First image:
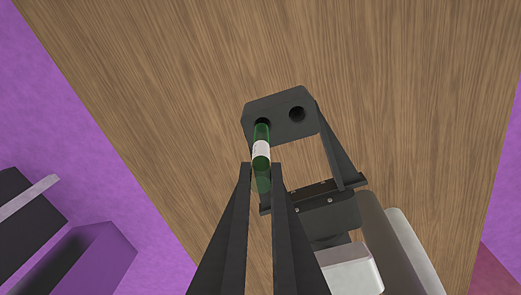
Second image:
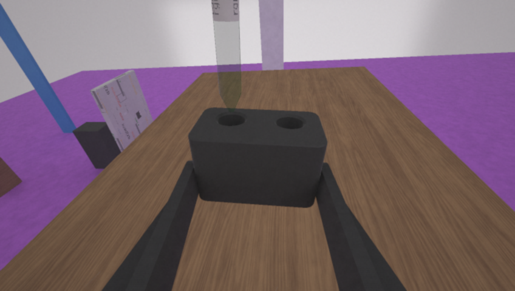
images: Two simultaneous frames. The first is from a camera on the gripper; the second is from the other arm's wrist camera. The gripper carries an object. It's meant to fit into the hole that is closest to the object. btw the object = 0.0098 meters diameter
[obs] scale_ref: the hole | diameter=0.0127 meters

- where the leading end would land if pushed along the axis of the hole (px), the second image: (231, 116)
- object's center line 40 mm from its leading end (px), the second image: (225, 10)
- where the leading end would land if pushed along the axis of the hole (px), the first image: (261, 123)
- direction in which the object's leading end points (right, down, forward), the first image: [0.01, -0.46, 0.89]
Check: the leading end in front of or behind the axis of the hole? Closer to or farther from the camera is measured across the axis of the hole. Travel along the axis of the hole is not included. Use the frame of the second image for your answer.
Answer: behind
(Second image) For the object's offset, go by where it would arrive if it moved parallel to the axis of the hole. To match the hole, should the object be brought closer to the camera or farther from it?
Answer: Closer
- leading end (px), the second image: (231, 111)
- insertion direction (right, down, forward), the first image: [0.01, -0.46, 0.89]
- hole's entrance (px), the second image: (231, 118)
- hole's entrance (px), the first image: (262, 125)
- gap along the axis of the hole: 2.8 mm
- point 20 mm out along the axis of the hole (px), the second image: (228, 74)
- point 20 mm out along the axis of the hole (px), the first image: (262, 136)
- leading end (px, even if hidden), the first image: (261, 124)
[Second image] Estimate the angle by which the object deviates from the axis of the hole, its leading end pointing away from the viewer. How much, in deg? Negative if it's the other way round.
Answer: 0
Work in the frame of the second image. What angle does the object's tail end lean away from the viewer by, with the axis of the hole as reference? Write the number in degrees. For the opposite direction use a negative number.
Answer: 0
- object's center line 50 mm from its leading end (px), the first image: (261, 158)
